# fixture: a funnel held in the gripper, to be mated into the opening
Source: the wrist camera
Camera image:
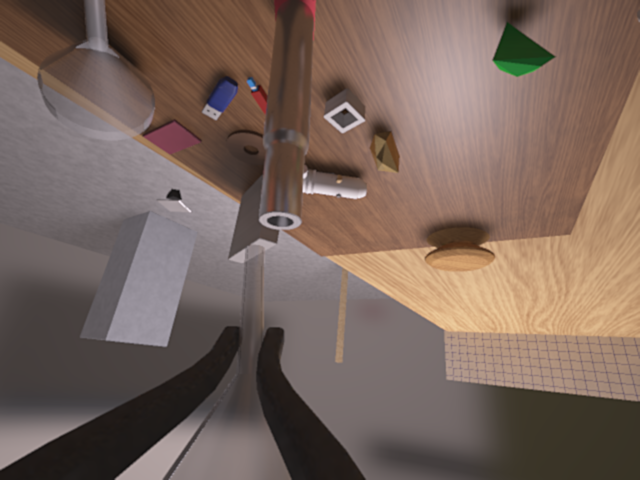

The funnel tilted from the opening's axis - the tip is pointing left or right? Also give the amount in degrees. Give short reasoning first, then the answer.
Tip at x=255, y=247
50 mm back along its center line: x=249, y=385
If it were straight, that would be at x=240, y=385
The difference has a component of 8.9 px right
At about 3.0 px/mm, that's 8.9 / 3.0 = 3.0 mm
Its rear end leans asin(3.0 / 50) = 3° that way, so its tip points left
Final answer: 3° left

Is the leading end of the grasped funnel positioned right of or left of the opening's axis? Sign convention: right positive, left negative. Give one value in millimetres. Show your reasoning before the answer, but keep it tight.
Tip at x=255, y=247, opening at x=280, y=221
Gap along the axis ≈ 12.1 mm
Pushed straight in, it lands at x=257, y=220
Its miss has a component of 22.3 px left
Scale that way ≈ 2.44 px/mm
Offset = 22.3 / 2.44 = 9.1 mm
Final answer: -9.1

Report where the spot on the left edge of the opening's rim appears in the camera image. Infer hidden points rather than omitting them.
x=266, y=220

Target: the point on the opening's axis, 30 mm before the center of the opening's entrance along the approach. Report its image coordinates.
x=274, y=293
